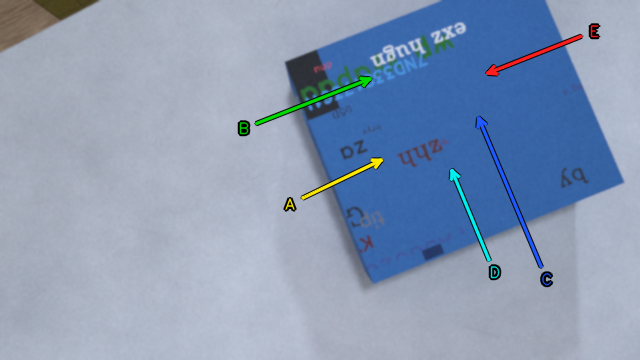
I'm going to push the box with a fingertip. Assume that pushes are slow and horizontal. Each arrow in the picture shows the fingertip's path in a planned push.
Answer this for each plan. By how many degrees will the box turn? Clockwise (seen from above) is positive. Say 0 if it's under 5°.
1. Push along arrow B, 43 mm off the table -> 15
